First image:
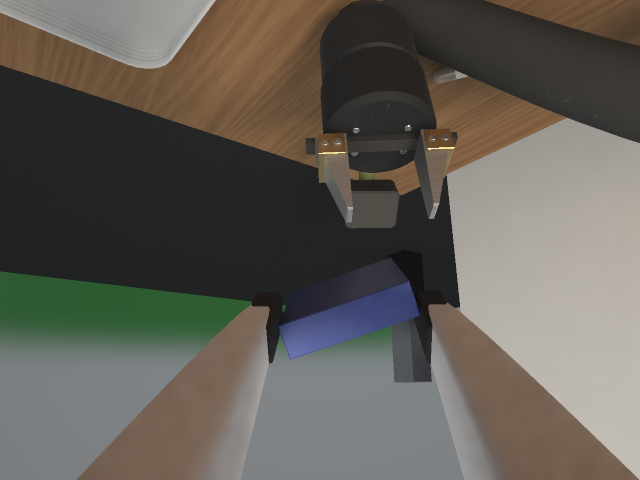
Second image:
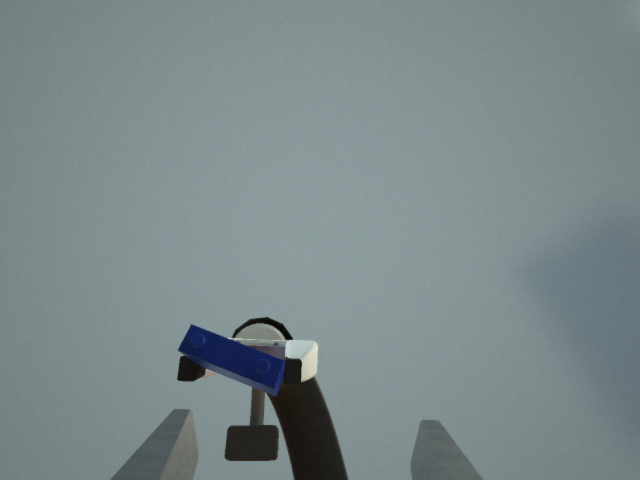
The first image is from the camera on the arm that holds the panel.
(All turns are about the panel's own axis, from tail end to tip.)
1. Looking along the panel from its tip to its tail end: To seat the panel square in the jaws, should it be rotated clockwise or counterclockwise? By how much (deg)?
18.5 deg counterclockwise

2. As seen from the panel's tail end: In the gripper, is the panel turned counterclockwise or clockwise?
Counterclockwise

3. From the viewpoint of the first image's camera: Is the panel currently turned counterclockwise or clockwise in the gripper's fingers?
Counterclockwise
